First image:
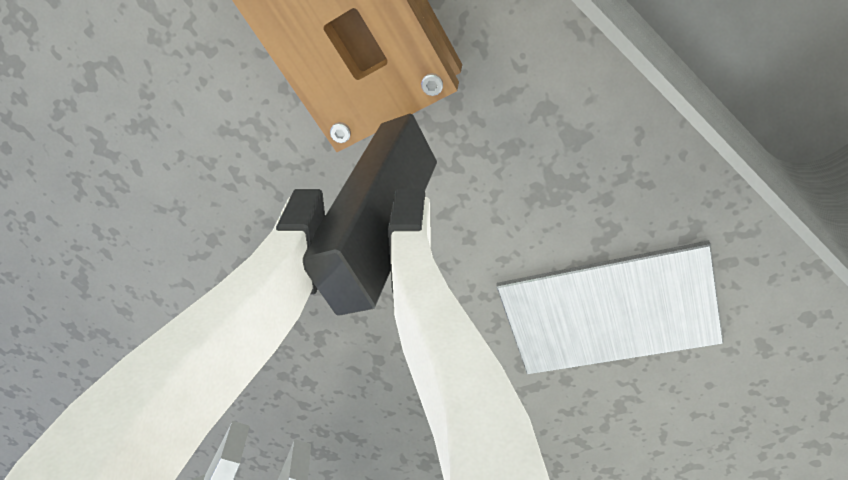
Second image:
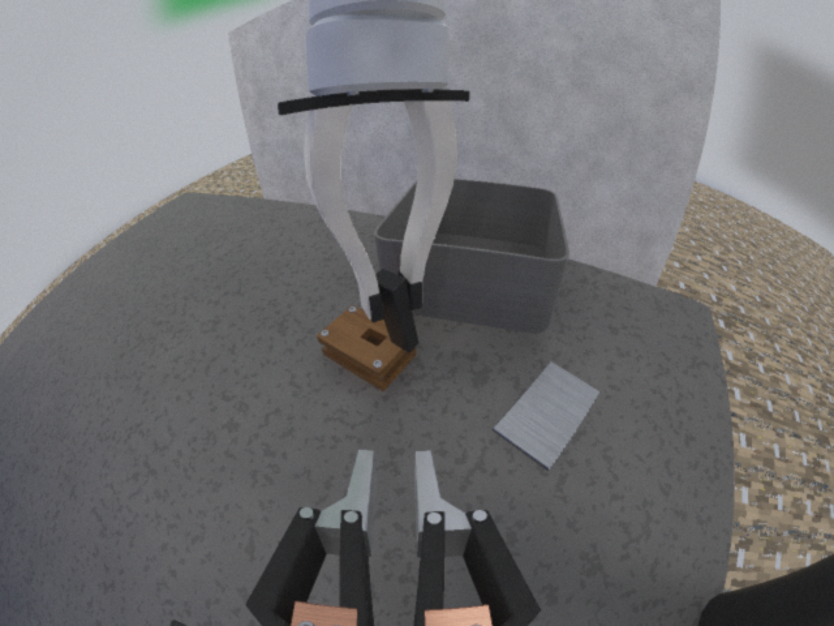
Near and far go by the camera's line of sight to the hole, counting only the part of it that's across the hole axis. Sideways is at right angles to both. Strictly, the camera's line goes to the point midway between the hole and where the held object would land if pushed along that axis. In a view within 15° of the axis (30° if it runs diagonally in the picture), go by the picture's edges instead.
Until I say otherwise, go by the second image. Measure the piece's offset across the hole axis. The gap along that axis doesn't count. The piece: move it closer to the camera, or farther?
Farther
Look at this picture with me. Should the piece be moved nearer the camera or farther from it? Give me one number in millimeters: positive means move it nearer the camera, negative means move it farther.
-20.8 mm
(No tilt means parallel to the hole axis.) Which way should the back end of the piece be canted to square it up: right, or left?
It should be canted right.
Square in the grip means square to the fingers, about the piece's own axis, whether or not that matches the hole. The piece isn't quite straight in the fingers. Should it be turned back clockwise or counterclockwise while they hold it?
It should be turned back clockwise, 24.6 degrees.
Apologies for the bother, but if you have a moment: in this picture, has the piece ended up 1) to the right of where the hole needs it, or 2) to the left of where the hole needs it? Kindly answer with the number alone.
1
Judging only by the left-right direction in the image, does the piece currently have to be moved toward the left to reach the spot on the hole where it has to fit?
Yes
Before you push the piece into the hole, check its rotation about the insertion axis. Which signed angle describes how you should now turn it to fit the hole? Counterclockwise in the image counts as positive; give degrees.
+4.8°
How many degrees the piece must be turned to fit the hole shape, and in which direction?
4.8° counterclockwise
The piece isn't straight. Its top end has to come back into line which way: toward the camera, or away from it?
away
